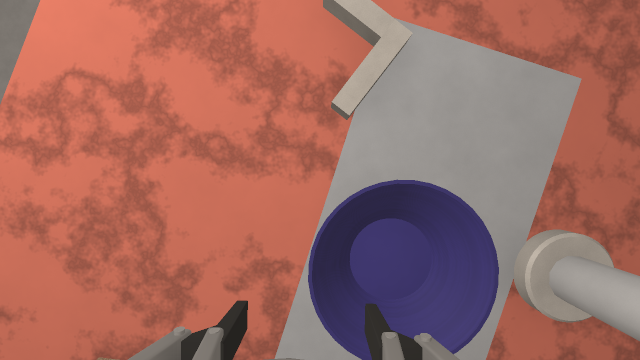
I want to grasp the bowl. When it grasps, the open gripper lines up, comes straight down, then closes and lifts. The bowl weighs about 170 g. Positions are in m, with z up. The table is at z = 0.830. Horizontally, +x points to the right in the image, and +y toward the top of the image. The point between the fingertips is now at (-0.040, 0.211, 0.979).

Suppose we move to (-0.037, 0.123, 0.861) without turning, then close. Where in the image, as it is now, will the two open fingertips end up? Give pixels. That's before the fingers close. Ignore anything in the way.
(282, 345) and (350, 347)

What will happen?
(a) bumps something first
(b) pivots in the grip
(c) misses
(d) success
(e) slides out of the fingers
a

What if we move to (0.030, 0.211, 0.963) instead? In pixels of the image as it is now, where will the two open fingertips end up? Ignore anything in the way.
(369, 302) and (476, 305)

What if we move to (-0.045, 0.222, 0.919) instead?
(261, 262) and (347, 264)
